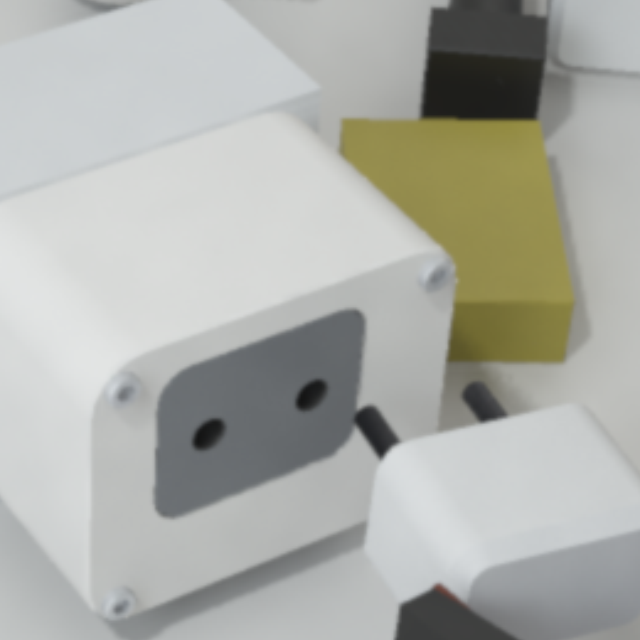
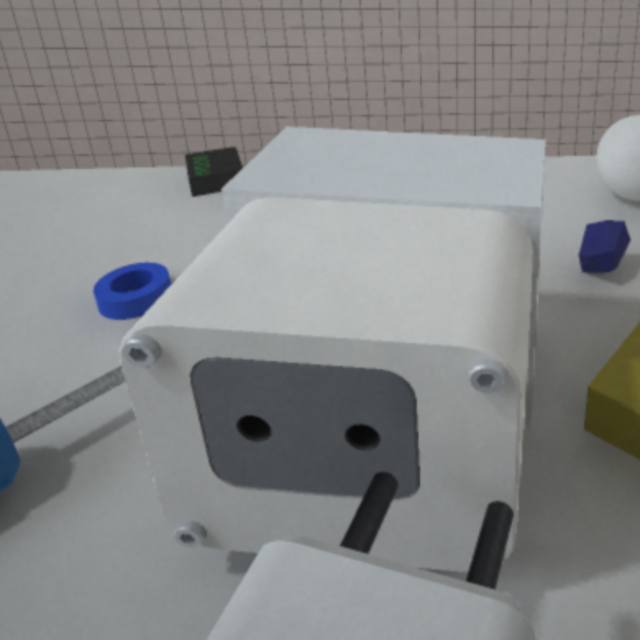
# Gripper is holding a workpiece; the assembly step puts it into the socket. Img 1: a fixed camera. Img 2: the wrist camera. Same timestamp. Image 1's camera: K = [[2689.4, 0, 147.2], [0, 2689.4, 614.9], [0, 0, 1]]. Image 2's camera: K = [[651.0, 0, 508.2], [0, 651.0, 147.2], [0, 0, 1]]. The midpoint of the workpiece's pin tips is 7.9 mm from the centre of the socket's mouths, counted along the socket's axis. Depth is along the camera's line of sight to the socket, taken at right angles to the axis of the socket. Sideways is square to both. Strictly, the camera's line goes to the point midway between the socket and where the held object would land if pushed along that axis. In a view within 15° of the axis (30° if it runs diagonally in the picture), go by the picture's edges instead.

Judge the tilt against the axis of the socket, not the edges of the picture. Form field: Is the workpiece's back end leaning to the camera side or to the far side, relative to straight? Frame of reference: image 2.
The back end leans 3° to the far side.
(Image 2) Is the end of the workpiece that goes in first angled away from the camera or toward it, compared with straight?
toward
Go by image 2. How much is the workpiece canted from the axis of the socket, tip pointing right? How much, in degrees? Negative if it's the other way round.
8
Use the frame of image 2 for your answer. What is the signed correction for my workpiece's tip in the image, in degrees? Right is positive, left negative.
-8°
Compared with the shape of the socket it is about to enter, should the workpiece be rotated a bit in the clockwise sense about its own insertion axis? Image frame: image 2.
No
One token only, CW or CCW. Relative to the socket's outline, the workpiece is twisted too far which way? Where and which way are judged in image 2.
CW
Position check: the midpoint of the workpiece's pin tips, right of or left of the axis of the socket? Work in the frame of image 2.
Right
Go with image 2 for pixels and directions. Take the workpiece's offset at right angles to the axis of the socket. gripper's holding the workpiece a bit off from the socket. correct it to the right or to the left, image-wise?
to the left
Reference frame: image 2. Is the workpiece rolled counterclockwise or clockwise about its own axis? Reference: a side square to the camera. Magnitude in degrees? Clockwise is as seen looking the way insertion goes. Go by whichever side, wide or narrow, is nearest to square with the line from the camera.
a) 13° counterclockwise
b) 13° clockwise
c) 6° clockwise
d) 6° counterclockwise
a
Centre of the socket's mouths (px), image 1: (260, 414)
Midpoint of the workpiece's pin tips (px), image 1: (418, 401)
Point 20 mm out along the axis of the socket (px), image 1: (332, 490)
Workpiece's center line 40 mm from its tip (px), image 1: (538, 566)
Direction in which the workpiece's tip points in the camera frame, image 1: [-0.38, -0.66, 0.65]
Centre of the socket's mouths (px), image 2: (308, 432)
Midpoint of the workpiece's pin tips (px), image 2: (443, 493)
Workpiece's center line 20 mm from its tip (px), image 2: (394, 625)
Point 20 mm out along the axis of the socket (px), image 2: (257, 545)
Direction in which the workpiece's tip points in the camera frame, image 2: [0.23, -0.40, 0.89]
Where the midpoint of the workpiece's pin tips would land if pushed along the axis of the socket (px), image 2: (451, 452)
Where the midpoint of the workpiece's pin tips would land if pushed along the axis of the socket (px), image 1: (390, 373)
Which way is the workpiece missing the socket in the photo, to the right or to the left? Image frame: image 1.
It's missing it to the right.
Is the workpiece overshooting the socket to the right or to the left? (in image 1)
right
